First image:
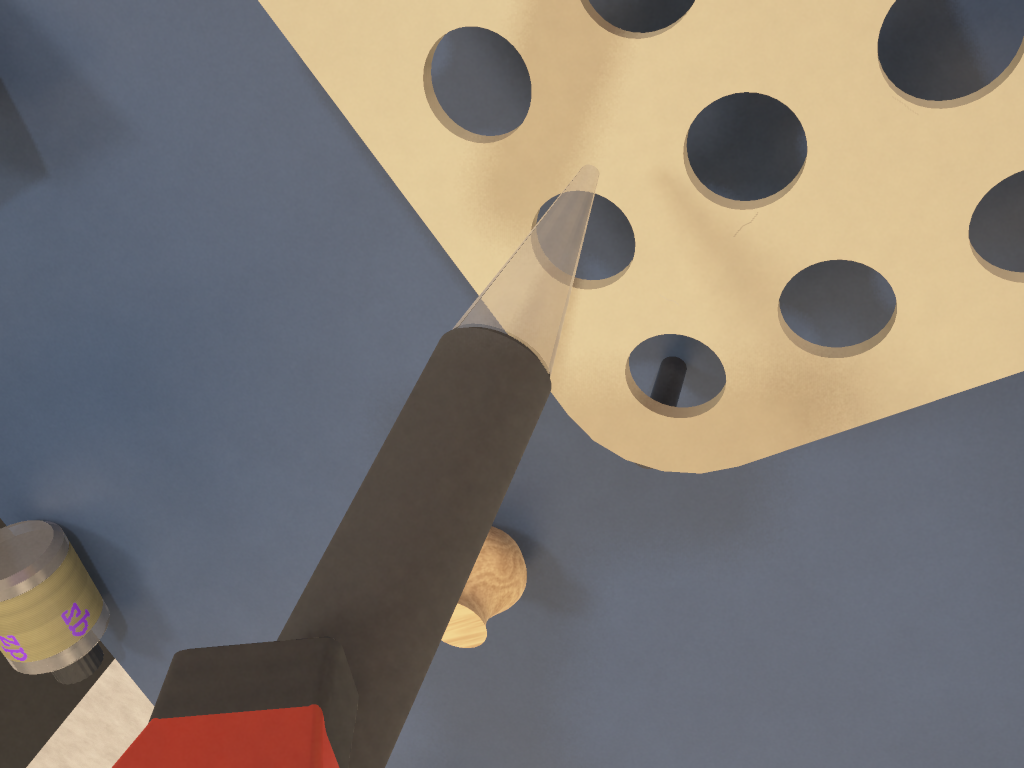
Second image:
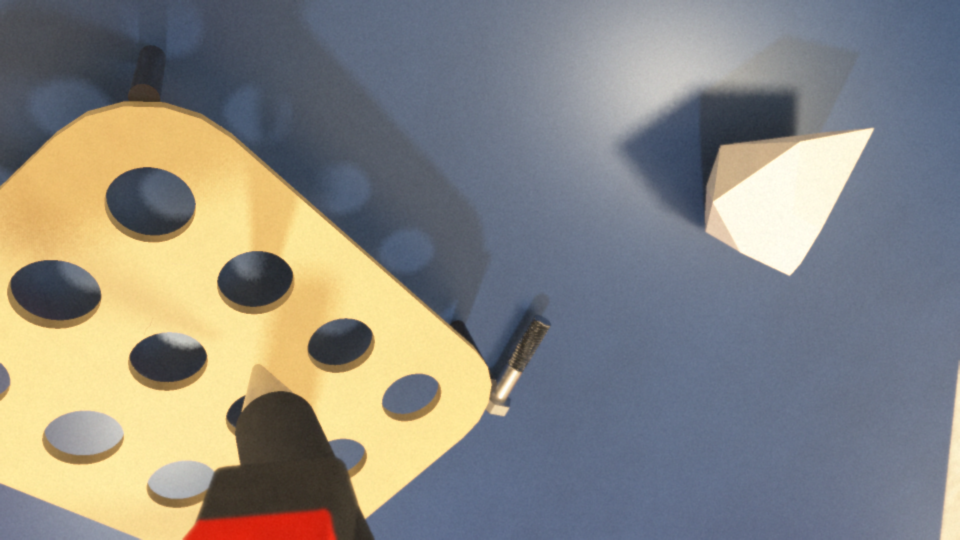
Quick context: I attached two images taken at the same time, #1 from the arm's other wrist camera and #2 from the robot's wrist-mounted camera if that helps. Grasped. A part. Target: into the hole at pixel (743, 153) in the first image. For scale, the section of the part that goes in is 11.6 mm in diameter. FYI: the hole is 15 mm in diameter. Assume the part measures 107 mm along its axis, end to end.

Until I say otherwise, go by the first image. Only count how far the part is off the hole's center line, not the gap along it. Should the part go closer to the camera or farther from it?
Closer

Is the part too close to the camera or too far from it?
Too far

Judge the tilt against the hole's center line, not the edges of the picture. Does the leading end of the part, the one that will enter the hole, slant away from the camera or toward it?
toward

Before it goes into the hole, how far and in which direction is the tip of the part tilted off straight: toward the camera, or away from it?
20° toward the camera

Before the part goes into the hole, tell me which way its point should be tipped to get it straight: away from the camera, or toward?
Away

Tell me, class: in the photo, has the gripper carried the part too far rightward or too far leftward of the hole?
It has carried it too far leftward.
